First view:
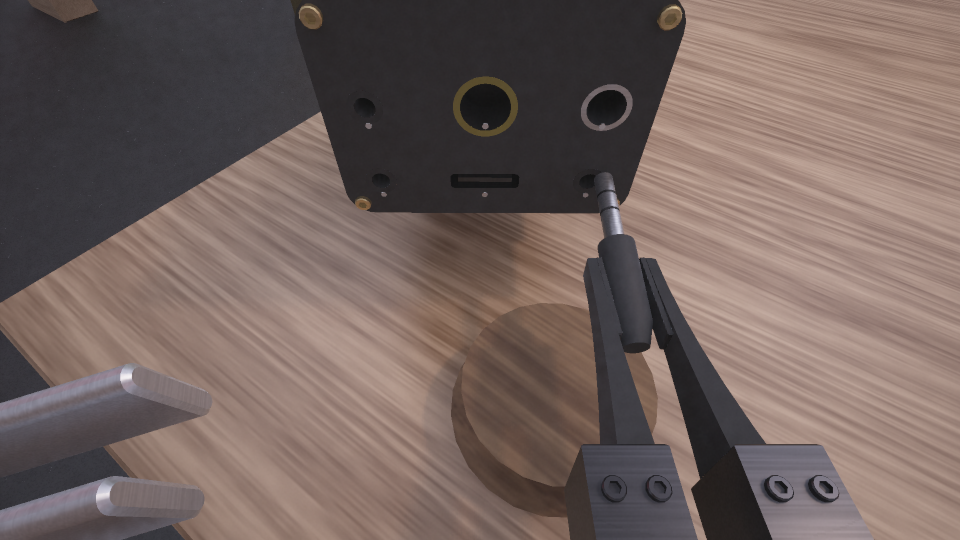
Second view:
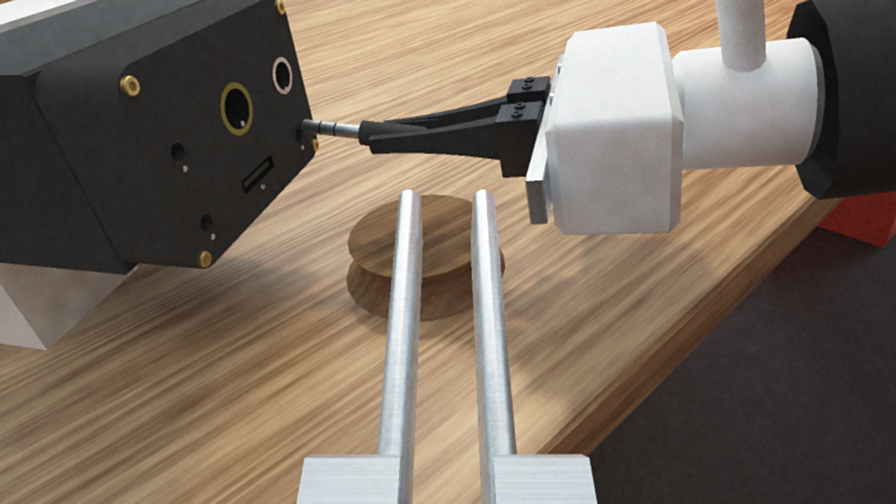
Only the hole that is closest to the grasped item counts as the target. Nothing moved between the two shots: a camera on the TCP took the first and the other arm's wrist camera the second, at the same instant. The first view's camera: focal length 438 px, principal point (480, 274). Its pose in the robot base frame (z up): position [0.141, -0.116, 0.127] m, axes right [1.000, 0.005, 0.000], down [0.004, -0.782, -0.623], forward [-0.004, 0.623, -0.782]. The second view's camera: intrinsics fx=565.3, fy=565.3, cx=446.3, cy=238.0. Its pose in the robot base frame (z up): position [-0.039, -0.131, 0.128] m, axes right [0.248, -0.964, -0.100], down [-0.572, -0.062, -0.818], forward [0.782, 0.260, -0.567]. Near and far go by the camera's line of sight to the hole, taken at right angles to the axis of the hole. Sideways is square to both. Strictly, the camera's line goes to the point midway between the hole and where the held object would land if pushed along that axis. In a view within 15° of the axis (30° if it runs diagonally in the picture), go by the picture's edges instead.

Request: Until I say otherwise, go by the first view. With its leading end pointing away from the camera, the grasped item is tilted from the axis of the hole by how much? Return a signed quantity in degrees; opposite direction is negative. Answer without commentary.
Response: -5
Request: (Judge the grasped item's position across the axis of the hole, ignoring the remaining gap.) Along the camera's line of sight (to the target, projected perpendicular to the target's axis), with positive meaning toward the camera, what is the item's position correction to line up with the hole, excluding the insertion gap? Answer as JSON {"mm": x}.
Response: {"mm": -1}
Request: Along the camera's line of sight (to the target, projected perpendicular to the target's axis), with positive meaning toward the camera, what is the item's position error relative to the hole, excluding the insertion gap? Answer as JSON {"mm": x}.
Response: {"mm": 1}
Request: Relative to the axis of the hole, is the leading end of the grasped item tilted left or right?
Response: right
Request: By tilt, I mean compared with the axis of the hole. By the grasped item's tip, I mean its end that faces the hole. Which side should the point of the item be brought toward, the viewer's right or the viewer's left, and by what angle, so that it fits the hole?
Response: The viewer's left, 2°
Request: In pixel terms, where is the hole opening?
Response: (588, 181)
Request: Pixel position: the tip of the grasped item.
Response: (602, 176)
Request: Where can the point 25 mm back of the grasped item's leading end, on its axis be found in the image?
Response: (613, 232)
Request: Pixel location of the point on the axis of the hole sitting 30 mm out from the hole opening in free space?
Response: (602, 243)
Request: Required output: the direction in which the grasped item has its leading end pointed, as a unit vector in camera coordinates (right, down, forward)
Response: [0.01, -0.84, 0.54]
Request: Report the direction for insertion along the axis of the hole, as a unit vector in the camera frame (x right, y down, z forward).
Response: [0.01, -0.78, 0.62]
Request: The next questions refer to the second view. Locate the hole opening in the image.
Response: (298, 135)
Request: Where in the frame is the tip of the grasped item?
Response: (303, 125)
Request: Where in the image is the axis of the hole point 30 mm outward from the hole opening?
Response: (357, 136)
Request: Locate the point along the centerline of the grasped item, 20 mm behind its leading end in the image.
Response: (342, 130)
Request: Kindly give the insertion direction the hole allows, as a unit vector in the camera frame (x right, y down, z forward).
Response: [-0.96, -0.06, 0.26]
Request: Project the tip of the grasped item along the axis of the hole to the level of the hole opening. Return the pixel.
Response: (301, 125)
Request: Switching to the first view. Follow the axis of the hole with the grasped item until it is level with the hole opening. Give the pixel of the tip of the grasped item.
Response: (602, 175)
